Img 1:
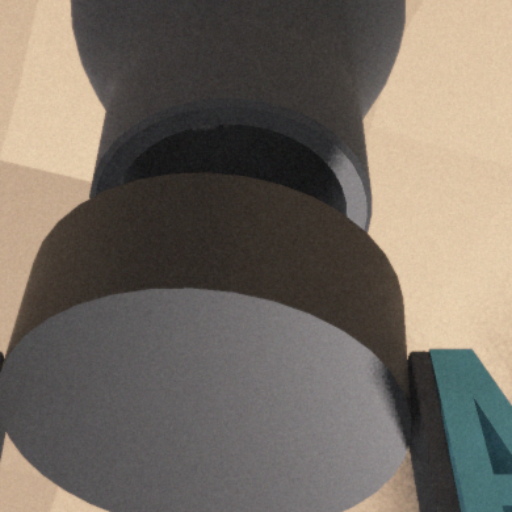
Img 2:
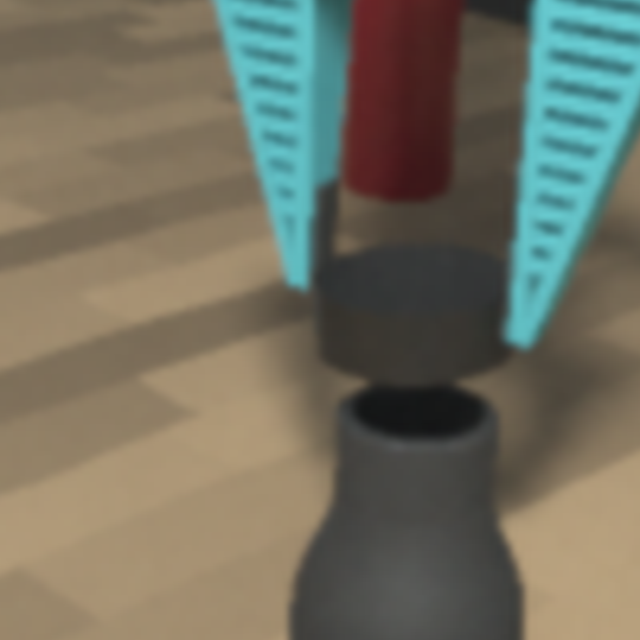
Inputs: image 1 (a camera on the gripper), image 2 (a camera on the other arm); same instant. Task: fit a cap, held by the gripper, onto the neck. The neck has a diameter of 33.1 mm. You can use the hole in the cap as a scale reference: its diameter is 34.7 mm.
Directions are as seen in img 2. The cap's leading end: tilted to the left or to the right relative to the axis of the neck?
right
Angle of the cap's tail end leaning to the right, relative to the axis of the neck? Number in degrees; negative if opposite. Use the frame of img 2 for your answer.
-3
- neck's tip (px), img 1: (230, 216)
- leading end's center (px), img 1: (215, 310)
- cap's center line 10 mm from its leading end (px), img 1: (206, 386)
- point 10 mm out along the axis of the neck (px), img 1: (228, 278)
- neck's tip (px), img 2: (418, 410)
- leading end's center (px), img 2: (415, 345)
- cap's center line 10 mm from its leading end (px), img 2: (415, 299)
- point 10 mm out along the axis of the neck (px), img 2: (420, 366)
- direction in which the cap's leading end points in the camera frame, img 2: [0.00, 0.93, 0.37]
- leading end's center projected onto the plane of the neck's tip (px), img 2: (412, 410)
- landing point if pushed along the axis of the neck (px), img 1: (219, 218)
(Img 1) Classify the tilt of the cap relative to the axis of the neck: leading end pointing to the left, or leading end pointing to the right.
right
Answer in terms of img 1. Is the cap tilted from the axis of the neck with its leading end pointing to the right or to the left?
right
